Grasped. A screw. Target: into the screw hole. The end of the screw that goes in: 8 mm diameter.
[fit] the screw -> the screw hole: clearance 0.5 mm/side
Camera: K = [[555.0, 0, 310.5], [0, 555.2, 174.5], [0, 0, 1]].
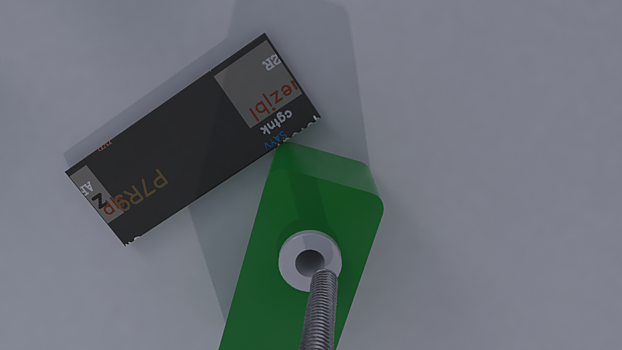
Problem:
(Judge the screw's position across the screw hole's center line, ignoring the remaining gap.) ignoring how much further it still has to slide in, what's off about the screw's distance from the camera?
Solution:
it's too far

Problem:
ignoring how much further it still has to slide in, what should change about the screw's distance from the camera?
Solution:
make it closer

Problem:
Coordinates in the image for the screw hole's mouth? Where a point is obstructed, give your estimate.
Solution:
(310, 263)

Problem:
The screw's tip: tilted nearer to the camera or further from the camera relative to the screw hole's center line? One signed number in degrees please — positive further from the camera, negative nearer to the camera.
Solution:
0

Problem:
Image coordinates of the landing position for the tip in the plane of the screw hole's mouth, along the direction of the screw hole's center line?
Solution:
(324, 274)

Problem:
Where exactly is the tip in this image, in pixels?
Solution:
(324, 280)

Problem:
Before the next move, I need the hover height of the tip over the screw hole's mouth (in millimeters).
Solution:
4 mm

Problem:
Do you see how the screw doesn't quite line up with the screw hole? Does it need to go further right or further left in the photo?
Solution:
It needs to go further left.

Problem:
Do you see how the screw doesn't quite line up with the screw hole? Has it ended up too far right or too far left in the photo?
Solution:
It's ended up too far right.

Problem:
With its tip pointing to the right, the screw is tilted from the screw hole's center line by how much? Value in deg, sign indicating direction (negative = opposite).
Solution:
4

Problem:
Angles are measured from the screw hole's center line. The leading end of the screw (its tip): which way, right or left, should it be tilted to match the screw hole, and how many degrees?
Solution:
Left, 4°

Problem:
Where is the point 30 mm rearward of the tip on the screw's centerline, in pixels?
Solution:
(317, 335)

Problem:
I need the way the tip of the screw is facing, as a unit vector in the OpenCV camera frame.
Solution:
[0.08, -0.27, 0.96]
